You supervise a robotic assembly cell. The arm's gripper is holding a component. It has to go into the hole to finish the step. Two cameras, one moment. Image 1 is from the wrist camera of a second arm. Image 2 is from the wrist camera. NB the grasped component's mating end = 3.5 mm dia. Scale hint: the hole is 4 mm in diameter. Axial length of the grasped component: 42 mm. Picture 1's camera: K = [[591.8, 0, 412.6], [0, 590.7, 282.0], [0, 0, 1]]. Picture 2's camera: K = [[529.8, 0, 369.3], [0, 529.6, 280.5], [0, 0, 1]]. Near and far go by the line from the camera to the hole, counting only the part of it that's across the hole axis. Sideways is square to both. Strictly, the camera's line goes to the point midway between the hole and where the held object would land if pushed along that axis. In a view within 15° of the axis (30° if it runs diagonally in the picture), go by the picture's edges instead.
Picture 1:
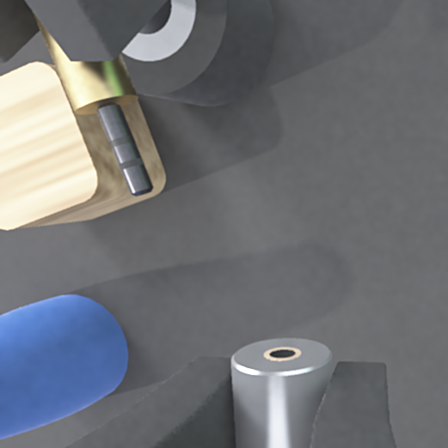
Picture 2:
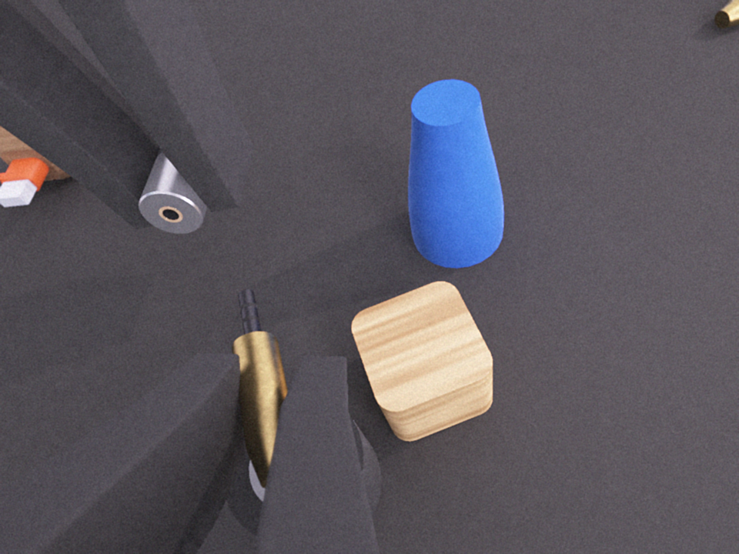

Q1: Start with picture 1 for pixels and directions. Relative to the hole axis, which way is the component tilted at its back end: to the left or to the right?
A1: left
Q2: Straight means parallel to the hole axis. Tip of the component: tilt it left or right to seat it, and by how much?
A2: Left by 17°
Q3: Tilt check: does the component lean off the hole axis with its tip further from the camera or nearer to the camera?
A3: nearer
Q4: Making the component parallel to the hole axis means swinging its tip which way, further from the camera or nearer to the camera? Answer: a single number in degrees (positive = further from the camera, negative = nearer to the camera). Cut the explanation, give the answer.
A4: 8
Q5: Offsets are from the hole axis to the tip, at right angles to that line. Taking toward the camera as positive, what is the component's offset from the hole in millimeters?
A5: -13.3 mm
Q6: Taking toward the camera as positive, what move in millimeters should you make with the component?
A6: 13.3 mm
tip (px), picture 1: [143, 194]
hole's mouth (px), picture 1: [282, 353]
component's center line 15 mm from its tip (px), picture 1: [104, 98]
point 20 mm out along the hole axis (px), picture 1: [278, 225]
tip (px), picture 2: [245, 293]
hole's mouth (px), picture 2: [170, 214]
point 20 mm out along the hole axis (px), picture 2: [147, 280]
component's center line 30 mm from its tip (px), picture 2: [267, 416]
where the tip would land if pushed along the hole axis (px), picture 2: [262, 212]
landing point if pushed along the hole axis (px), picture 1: [156, 336]
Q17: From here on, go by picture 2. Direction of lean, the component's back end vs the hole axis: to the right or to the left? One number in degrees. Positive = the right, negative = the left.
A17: 15
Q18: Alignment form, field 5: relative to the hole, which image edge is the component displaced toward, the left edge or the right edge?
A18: Right edge
